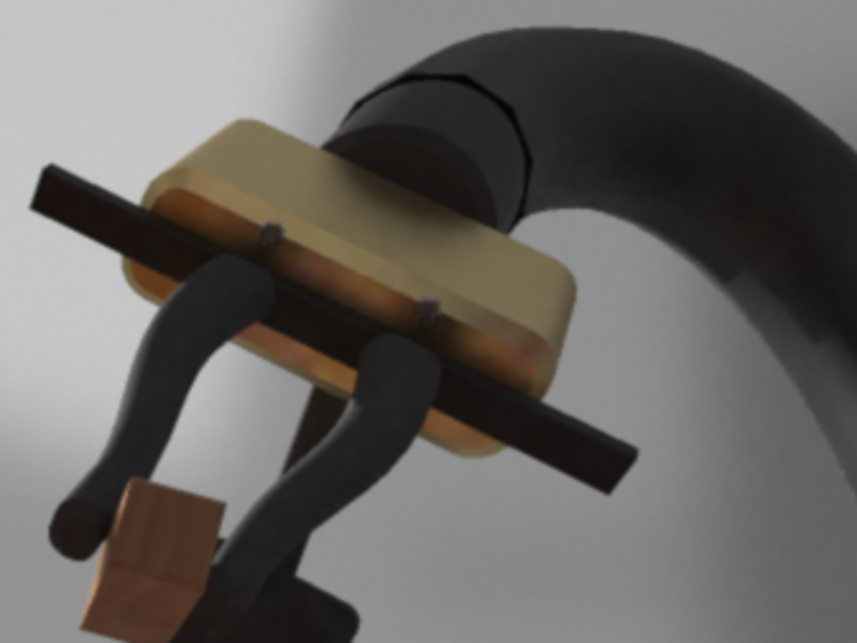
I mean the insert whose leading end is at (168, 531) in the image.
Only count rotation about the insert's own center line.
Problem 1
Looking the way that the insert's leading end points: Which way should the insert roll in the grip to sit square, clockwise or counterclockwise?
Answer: counterclockwise
